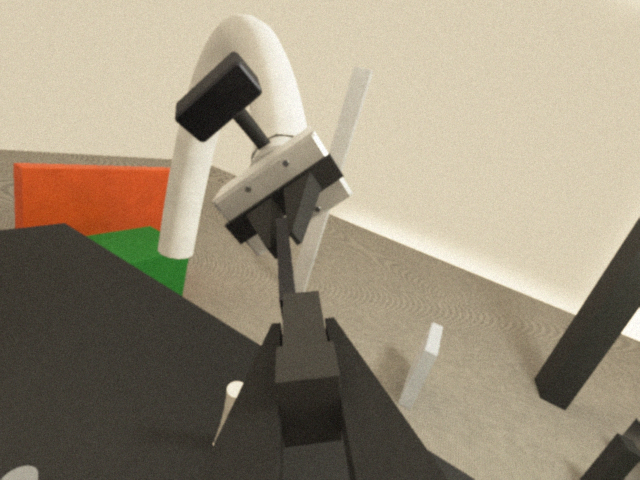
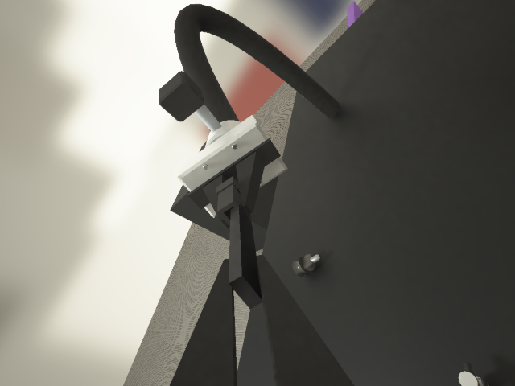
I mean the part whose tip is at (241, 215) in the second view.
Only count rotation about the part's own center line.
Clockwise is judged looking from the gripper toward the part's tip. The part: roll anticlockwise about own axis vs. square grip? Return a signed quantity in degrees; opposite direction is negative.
28

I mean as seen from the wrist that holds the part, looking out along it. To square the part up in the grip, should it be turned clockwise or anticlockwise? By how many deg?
clockwise, 28°

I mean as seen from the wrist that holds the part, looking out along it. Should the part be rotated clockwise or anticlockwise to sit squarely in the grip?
clockwise

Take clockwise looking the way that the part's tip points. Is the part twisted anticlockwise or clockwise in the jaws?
anticlockwise
